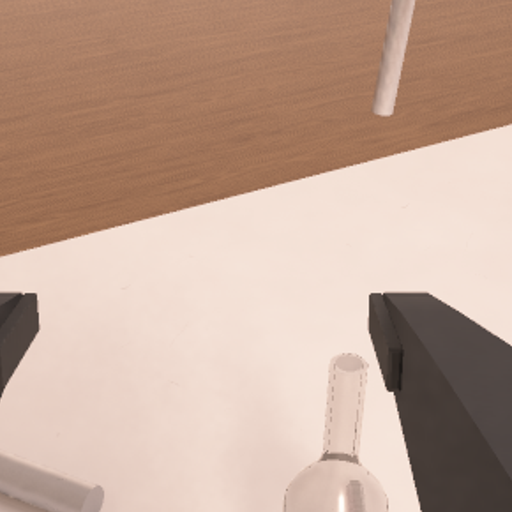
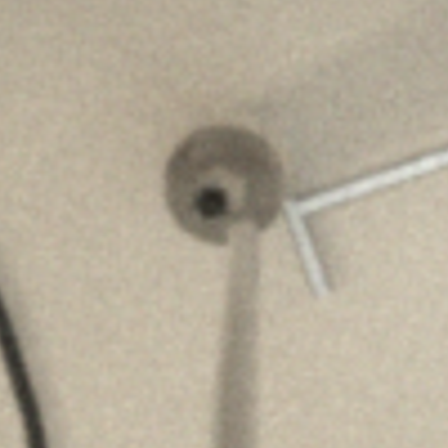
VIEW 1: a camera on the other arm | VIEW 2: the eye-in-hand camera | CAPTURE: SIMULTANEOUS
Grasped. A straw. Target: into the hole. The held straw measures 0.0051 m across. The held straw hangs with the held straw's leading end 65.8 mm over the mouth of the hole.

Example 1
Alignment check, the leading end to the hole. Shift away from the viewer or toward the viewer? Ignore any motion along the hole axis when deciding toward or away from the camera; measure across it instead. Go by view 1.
toward

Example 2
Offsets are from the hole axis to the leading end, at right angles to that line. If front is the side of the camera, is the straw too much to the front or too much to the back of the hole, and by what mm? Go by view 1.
Too much to the back, 9.7 mm.

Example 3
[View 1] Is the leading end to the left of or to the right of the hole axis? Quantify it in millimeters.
2.2 mm right

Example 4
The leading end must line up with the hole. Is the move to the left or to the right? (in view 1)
left

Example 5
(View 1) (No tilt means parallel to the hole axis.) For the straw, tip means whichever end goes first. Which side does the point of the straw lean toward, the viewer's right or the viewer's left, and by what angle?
The viewer's left, 5°
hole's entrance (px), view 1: (349, 363)
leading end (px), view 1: (381, 111)
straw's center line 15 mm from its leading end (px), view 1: (394, 48)
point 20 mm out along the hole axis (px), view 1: (354, 298)
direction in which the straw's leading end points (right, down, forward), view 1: [-0.12, 0.83, 0.54]
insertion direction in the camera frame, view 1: [-0.02, 0.83, 0.55]
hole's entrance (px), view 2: (210, 202)
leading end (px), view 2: (244, 235)
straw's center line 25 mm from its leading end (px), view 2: (242, 267)
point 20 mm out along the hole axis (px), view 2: (204, 211)
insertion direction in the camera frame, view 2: [0.00, -0.33, 0.94]
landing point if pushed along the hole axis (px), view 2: (258, 202)
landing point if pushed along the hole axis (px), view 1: (359, 343)

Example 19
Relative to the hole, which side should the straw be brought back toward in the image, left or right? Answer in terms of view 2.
Left

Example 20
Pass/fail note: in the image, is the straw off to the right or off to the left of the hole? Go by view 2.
Off to the right
